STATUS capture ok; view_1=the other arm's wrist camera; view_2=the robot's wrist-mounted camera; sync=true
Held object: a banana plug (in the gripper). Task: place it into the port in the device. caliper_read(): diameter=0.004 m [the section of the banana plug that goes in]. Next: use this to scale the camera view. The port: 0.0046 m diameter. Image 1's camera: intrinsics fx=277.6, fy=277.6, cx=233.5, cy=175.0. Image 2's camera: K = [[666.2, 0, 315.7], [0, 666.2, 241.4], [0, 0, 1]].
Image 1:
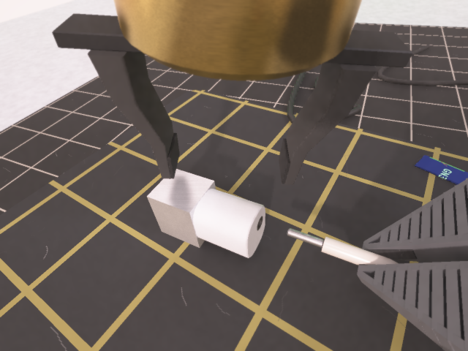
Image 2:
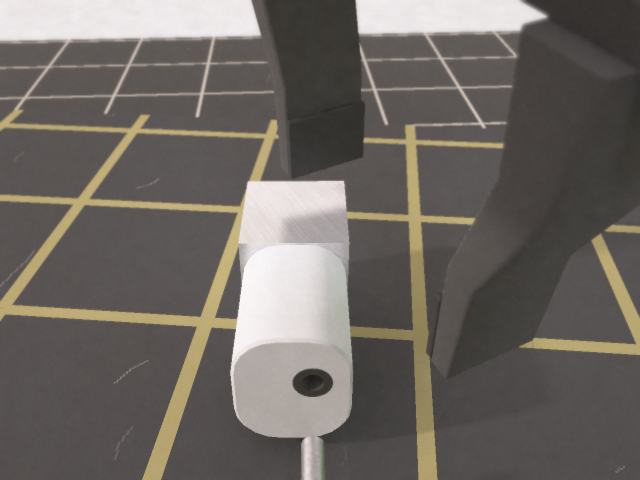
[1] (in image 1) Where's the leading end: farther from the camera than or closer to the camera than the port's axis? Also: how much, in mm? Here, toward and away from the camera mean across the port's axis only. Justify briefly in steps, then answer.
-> Image 1: leading end at (287,231), port at (259,223)
Image 2: leading end at (312,440), port at (312,382)
Let g be the gap along the axis, d the offset away from image 1's camera, and s the offset downward in image 1
s ≈ -0.9 mm
In image 1 it looks 14.6 mm out along the axis: 0.97 g + 0.24 d = 14.6
In image 2 it looks 0.0 mm across the axis (right is positive): 0.57 d - 0.82 s = 0.0
Solving: g = 15.4 mm, d = -1.3 mm
Answer: closer, 1.3 mm
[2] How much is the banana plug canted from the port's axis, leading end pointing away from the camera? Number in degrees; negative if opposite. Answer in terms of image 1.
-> 0
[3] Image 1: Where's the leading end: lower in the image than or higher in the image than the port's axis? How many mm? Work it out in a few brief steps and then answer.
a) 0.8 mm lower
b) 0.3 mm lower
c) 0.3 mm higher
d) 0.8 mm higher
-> Leading end at (287,231), port at (259,223)
Gap along the axis ≈ 15.4 mm
Pushed straight in, it lands at (259,221)
Its miss has a component of 1.6 px up in the image
Scale that way ≈ 1.9 px/mm
Offset = 1.6 / 1.9 = 0.8 mm
Answer: d
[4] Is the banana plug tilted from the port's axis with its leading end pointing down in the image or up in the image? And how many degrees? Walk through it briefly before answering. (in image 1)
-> Leading end at (287,231)
30 mm back along its center line: (349,253)
If it were straight, that would be at (349,253)
The difference has a component of 0.0 px up in the image
At about 2.16 px/mm, that's 0.0 / 2.16 = 0.0 mm
Its tail end leans asin(0.0 / 30) = 0° that way
Answer: 0°
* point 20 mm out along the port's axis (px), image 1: (296,236)
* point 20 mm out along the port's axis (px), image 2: (313,468)
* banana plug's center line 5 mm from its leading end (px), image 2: (313,464)
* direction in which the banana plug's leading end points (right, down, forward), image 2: [-0.01, -0.57, 0.82]
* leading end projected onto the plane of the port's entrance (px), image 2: (312,377)
